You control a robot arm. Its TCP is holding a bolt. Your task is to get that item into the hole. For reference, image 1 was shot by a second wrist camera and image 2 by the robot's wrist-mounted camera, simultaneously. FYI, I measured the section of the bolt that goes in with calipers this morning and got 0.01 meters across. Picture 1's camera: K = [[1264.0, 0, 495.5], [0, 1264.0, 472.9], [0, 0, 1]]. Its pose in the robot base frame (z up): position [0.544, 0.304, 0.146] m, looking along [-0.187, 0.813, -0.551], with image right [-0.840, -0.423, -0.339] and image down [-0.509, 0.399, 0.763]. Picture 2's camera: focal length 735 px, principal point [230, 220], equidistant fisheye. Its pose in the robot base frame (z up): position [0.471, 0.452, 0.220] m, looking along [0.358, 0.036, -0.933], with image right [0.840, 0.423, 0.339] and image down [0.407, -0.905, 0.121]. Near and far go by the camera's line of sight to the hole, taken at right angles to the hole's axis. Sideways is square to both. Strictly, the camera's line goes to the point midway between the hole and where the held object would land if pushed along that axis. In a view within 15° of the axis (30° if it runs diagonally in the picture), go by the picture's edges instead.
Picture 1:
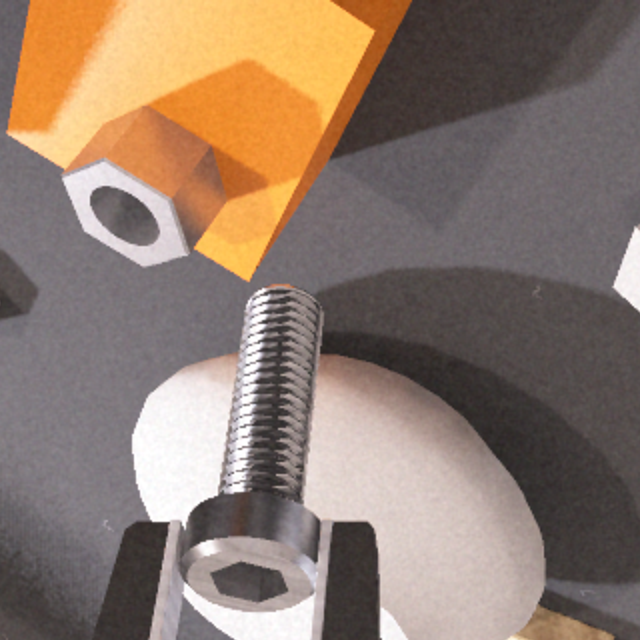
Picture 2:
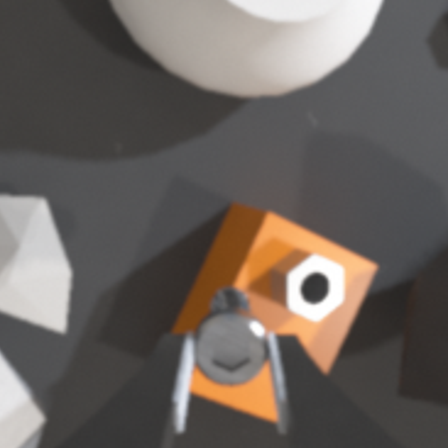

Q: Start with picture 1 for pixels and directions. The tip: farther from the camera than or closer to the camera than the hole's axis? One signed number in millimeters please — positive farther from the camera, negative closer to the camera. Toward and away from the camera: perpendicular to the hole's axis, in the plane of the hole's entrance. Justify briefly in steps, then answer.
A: Picture 1: tip at [285, 309], hole at [124, 216]
Picture 2: tip at [230, 305], hole at [315, 288]
Let g be the gap along the axis, d the offset away from picture 1's camera, and s the offset to the right in picture 1
s ≈ 23.5 mm
In picture 1 it looks -3.0 mm out along the axis: 0.82 g + 0.57 d - 0.04 s = -3.0
In picture 2 it looks 13.0 mm across the axis (down is positive): -0.99 d - 0.11 s = 13.0
Solving: g = 8.4 mm, d = -15.7 mm
=> -15.7
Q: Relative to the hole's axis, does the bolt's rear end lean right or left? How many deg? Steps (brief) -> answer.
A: Tip at [285, 309]
30 mm back along its center line: [260, 503]
If it were straight, that would be at [173, 489]
The difference has a component of 76.0 px right
At about 8.79 px/mm, that's 76.0 / 8.79 = 8.6 mm
Its rear end leans asin(8.6 / 30) = 17° that way, so its tip points left
=> Right, 17 degrees
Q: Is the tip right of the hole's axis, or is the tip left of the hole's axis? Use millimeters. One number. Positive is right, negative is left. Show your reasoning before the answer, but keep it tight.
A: Tip at [285, 309], hole at [124, 216]
Gap along the axis ≈ 8.5 mm
Pushed straight in, it lands at [313, 264]
Its miss has a component of 182.1 px right
Scale that way ≈ 7.75 px/mm
Offset = 182.1 / 7.75 = 23.5 mm
=> 23.5
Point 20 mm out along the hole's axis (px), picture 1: [46, 318]
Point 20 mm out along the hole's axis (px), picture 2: [350, 304]
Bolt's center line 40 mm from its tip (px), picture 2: [230, 351]
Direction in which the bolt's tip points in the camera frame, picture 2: [0.00, -0.12, 0.99]
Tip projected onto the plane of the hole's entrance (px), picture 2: [219, 297]
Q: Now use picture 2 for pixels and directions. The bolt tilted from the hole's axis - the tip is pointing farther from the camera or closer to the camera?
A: Farther
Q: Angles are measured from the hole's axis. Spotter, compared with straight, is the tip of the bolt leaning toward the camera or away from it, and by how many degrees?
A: Away from the camera, 17°
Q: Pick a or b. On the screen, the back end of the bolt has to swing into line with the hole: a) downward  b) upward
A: b
